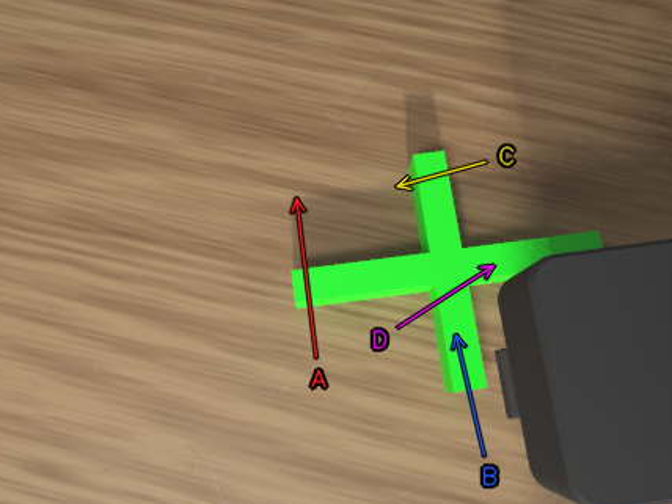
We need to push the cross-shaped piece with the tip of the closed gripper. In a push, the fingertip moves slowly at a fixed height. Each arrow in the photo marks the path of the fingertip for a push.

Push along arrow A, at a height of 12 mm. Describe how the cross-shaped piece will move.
It slides, and turns clockwise by about 35° (seen from above).
